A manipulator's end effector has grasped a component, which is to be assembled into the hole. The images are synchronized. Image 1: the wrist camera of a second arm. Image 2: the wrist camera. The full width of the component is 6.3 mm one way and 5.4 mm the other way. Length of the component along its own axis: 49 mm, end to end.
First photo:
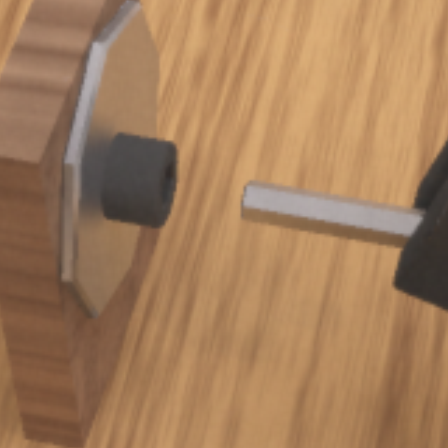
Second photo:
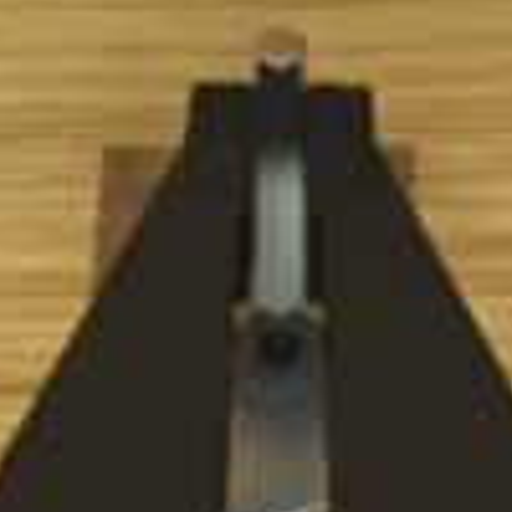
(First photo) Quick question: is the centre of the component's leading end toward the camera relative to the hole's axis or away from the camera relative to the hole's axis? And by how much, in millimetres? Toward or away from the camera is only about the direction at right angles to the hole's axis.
0.0 mm
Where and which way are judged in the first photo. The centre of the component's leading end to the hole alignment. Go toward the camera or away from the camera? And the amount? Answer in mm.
0.0 mm
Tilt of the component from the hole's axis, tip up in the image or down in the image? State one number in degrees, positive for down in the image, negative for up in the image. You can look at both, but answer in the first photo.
0
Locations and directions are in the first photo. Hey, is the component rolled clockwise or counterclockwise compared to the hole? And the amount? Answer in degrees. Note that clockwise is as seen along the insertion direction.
Can't tell exactly from this view: somewhere between 4 degrees clockwise and 24 degrees counterclockwise. A closer look or another angle would help.
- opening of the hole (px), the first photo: (167, 185)
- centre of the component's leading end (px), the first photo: (244, 199)
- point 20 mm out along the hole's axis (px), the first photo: (296, 208)
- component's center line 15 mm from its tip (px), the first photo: (341, 216)
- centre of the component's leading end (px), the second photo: (279, 295)
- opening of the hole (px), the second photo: (279, 345)
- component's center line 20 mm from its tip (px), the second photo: (280, 203)
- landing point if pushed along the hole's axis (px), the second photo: (279, 345)
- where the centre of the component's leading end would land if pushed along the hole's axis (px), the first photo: (167, 185)
